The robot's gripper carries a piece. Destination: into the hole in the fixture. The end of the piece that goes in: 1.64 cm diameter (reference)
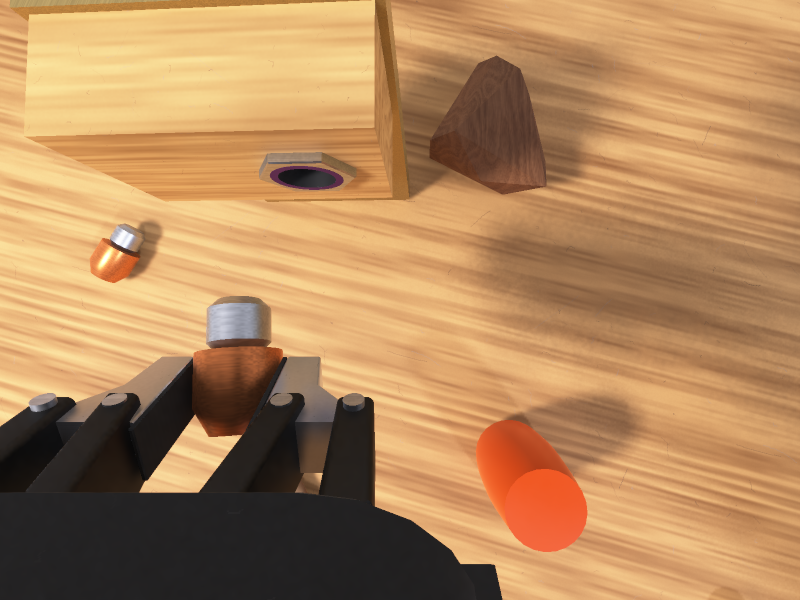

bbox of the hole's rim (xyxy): [277, 168, 336, 187]
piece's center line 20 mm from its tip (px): [239, 375]
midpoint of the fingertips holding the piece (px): [243, 378]
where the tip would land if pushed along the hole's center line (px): [242, 170]
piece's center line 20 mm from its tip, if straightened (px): [238, 374]
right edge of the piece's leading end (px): [261, 300]
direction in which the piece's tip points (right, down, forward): [-0.08, -0.97, 0.22]
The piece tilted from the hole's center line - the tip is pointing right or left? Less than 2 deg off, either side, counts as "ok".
ok
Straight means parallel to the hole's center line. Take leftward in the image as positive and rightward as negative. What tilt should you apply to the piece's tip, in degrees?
-2°
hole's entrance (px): [307, 178]
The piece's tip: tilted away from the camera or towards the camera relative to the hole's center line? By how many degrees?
11 deg away
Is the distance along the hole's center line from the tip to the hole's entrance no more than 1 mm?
no
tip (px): [239, 300]
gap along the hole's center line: 36.1 mm
